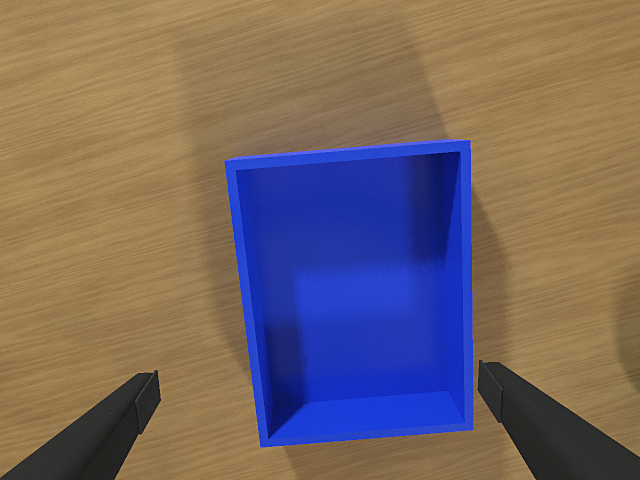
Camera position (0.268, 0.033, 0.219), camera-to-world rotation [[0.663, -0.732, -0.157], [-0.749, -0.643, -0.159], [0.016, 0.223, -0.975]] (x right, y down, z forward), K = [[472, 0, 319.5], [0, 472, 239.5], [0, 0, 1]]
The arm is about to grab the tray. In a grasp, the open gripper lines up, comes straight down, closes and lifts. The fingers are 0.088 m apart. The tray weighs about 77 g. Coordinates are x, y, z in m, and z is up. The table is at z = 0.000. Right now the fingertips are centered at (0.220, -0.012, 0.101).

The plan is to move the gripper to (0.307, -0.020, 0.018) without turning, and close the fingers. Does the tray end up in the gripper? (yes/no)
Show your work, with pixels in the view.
Open fingertips: (363, 149) and (571, 144)
Their height above the table: 0.018 m
Way in: a finger hits the tray at (364, 159).
Answer: no

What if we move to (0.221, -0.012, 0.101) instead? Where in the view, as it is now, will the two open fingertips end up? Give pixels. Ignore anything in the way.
(162, 381) and (482, 372)

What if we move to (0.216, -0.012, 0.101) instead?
(149, 393) and (467, 383)

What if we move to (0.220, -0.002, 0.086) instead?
(149, 339) and (439, 330)

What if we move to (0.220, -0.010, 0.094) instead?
(161, 367) and (466, 358)

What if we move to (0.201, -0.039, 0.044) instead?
(228, 382) and (443, 375)

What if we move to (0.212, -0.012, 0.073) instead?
(172, 356) and (434, 348)

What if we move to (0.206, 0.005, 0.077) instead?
(114, 345) and (386, 337)

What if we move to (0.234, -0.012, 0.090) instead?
(200, 333) and (501, 324)
